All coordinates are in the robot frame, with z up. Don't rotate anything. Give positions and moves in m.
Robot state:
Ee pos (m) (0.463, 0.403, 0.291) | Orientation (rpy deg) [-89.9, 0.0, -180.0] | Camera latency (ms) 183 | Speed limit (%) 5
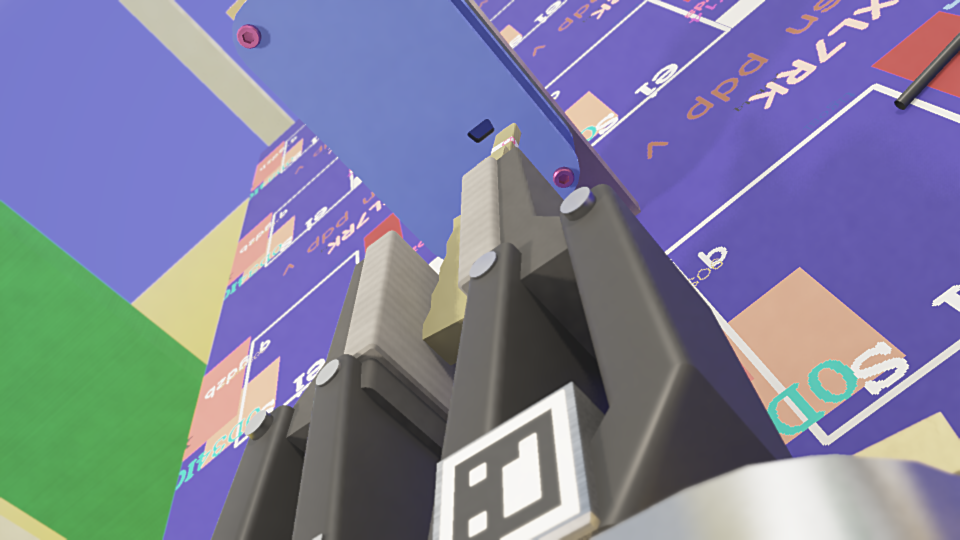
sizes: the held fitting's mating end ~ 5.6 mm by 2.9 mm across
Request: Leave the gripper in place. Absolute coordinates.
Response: (0.463, 0.403, 0.291)
